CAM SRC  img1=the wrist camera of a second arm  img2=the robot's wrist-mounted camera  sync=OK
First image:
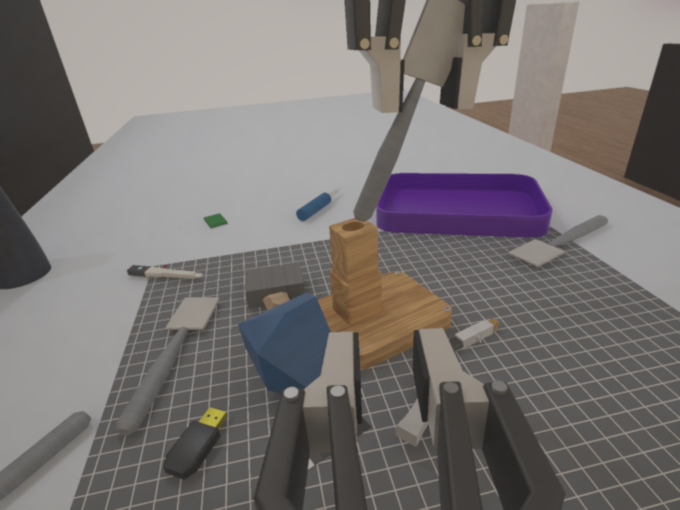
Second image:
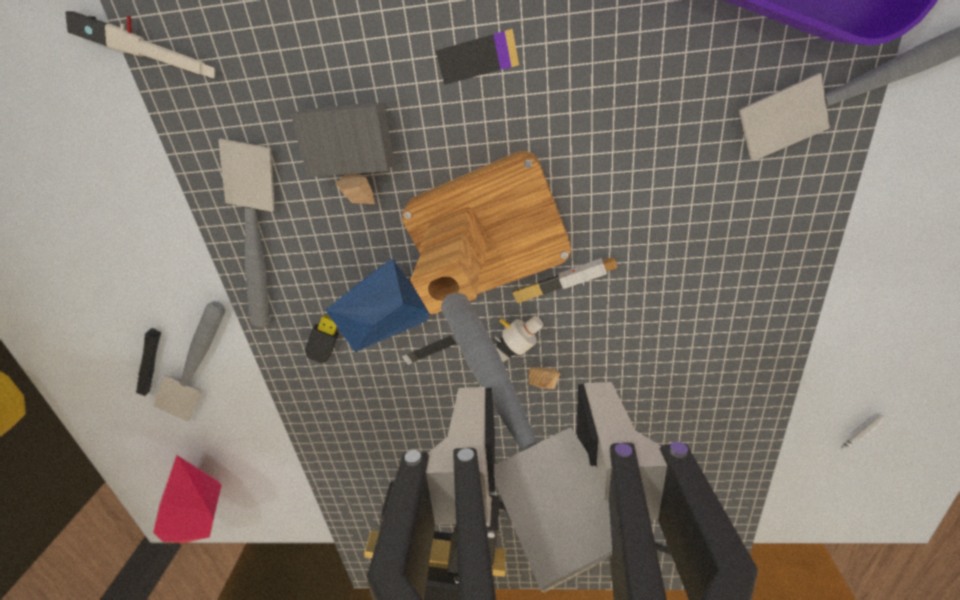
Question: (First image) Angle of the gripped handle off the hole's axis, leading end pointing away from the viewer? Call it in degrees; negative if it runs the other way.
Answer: 2
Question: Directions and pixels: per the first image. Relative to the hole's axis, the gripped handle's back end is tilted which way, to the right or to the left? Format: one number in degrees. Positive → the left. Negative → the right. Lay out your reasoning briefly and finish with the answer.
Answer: Leading end at (360, 219)
50 mm back along its center line: (390, 149)
If it were straight, that would be at (357, 143)
The difference has a component of 33.1 px to the right
At about 1.67 px/mm, that's 33.1 / 1.67 = 19.8 mm
Its back end leans asin(19.8 / 50) = 23° that way, so its leading end points to the left
Final answer: -23
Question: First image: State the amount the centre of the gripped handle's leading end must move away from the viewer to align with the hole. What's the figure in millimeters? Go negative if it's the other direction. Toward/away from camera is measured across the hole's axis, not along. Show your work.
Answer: The first image: leading end at (360, 219), hole at (353, 226)
The second image: leading end at (451, 298), hole at (443, 288)
Let g be the gap along the axis, d the offset away from the first image's camera, and s the offset to the right in the first image
s ≈ 4.9 mm
In the first image it looks 4.5 mm out along the axis: 0.9 g + 0.44 d = 4.5
In the second image it looks 3.7 mm out along the axis: 0.5 g - 0.85 d - 0.13 s = 3.7
Solving: g = 5.8 mm, d = -1.7 mm
Final answer: 1.7
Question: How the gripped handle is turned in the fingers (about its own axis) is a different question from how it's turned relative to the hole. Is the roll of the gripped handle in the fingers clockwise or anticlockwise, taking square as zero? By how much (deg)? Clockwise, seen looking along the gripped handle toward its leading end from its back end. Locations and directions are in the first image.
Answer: Anticlockwise, 12 degrees
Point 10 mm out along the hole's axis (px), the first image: (352, 212)
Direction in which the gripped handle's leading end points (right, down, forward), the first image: [-0.34, 0.80, 0.50]
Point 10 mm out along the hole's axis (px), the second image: (440, 299)
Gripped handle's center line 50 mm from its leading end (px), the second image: (487, 366)
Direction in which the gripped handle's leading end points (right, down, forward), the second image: [-0.33, -0.54, 0.77]
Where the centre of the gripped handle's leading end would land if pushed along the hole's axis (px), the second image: (453, 292)
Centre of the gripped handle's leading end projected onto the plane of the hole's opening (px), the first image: (360, 227)
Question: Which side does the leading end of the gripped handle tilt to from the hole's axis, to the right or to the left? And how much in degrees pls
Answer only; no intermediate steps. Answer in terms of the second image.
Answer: Left, 23 degrees
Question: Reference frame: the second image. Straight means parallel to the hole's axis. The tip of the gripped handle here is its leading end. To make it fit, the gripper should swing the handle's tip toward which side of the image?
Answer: Right
